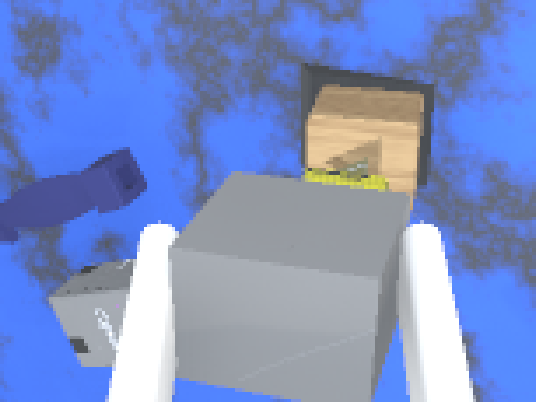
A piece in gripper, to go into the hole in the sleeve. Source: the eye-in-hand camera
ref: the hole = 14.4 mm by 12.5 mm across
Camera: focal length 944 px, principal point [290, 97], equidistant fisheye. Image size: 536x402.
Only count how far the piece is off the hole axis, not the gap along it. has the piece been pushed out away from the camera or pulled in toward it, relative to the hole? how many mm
pulled in toward the camera, 5 mm

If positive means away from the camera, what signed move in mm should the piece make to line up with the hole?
+5 mm

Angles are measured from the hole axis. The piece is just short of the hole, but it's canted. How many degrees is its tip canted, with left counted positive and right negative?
-5°

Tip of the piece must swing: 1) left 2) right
1

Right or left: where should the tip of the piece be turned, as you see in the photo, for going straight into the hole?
left

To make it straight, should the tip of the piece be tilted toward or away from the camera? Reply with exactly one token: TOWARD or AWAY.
TOWARD

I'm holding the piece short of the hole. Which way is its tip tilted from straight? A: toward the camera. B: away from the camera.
B
